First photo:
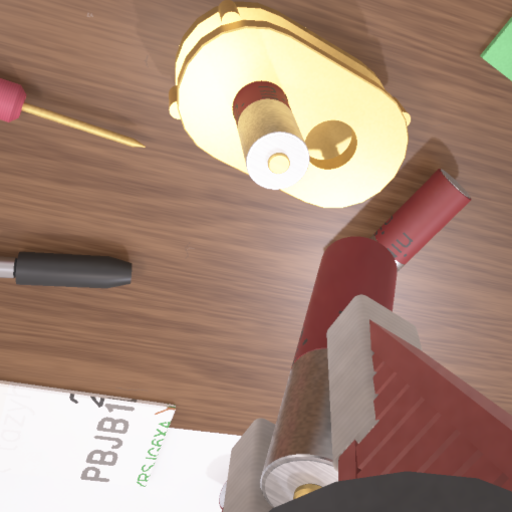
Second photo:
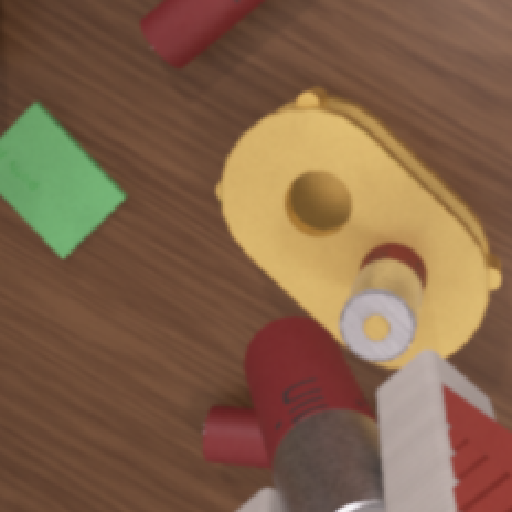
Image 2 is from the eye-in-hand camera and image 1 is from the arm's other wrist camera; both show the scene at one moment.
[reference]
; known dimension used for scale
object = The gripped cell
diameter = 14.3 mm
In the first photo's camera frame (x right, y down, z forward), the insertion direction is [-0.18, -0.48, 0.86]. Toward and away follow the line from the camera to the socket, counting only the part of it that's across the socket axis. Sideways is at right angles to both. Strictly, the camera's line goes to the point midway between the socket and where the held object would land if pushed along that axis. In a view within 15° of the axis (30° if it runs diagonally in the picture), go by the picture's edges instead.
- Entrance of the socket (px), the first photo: (330, 145)
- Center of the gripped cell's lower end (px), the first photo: (359, 267)
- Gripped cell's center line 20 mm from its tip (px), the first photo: (344, 339)
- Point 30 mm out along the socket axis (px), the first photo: (356, 198)
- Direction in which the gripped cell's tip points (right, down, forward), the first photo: [0.17, -0.50, 0.85]
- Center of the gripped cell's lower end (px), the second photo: (291, 360)
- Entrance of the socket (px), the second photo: (318, 204)
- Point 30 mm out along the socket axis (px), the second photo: (290, 240)
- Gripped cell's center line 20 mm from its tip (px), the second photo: (316, 423)
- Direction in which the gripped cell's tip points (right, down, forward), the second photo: [-0.21, -0.26, 0.94]
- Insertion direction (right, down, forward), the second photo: [0.15, -0.23, 0.96]
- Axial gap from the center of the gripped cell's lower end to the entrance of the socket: 67.0 mm
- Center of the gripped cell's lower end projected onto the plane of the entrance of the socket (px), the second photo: (352, 242)
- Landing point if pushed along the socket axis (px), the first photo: (298, 124)
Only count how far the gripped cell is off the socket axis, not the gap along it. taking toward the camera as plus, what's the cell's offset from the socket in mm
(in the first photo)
+9.7 mm
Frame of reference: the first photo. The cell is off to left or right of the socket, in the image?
Left
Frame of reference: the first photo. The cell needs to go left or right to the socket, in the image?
Right
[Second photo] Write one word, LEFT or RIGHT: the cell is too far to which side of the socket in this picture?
RIGHT
